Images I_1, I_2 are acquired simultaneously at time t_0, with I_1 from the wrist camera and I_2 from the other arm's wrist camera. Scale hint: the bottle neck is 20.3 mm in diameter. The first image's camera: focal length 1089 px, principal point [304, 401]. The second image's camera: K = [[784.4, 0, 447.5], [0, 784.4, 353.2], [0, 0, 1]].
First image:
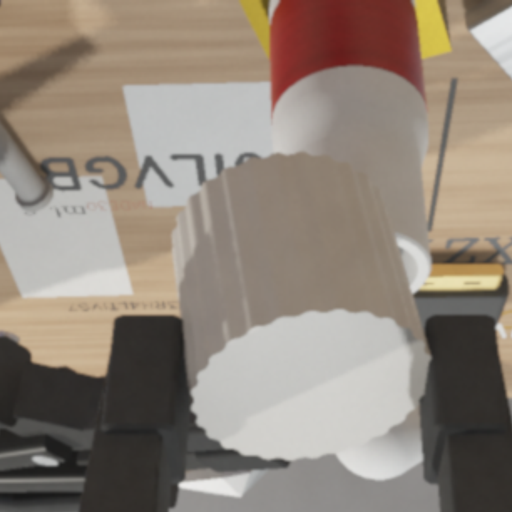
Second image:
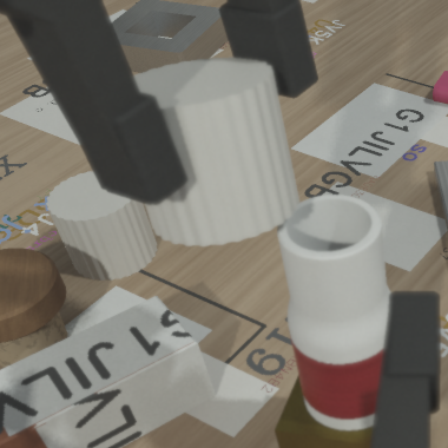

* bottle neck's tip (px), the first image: [358, 273]
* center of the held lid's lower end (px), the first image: [281, 237]
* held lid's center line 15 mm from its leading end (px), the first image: [299, 327]
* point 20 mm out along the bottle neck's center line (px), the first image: [366, 400]
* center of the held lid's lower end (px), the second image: [227, 211]
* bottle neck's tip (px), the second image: [329, 224]
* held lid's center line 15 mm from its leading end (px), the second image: [206, 134]
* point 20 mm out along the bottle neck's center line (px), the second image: [316, 133]
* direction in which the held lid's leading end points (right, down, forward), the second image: [0.08, 0.81, 0.59]
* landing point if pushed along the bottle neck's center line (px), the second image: [231, 229]
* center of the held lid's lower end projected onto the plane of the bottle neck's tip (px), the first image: [280, 208]

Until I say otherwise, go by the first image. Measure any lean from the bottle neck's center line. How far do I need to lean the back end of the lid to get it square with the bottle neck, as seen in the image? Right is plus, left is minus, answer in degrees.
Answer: -8°

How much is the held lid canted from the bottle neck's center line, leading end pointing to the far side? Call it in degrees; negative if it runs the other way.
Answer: +9

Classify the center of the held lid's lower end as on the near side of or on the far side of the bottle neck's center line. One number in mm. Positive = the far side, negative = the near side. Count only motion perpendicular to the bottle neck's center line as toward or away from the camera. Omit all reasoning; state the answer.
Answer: -15.9

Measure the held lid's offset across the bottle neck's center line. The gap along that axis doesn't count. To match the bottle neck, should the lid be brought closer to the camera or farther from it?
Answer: Farther
